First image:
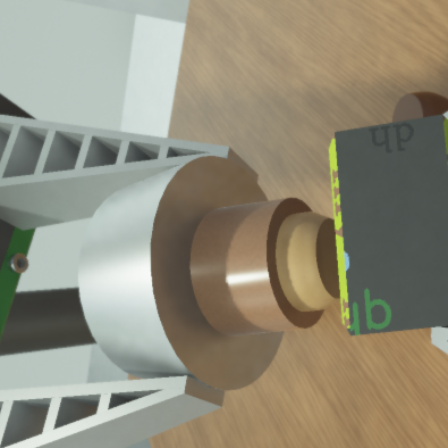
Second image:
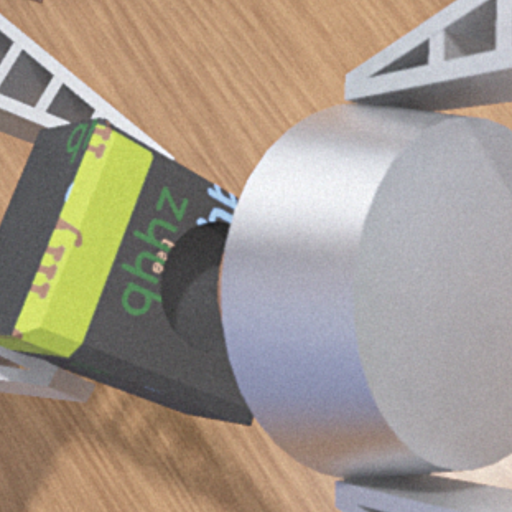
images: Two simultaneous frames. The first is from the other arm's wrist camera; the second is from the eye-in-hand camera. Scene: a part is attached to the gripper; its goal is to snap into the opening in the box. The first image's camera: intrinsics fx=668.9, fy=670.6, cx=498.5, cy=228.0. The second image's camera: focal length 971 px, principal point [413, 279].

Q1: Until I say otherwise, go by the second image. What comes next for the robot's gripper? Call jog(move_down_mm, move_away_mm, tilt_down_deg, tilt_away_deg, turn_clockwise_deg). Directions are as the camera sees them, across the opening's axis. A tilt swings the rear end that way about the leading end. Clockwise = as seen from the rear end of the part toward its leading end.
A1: jog(0.0, 0.0, 0, 0, 0)
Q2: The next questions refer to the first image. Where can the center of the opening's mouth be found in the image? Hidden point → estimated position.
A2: [388, 251]
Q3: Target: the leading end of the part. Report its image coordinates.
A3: [334, 258]
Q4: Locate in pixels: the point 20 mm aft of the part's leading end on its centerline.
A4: [240, 270]
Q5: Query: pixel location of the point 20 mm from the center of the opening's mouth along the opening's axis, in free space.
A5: [291, 263]
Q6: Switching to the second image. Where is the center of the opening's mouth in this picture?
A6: [217, 287]
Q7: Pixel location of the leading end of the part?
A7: [264, 288]
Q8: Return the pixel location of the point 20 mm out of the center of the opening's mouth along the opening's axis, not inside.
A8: [306, 289]
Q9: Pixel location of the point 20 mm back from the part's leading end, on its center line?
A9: [363, 290]
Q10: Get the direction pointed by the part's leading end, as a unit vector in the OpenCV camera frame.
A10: [-0.73, -0.01, 0.68]
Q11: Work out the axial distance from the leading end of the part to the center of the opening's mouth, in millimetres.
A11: 11
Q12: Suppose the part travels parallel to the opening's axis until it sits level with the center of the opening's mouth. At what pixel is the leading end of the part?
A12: [217, 287]
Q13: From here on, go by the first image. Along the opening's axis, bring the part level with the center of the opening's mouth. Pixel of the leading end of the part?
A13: [388, 251]
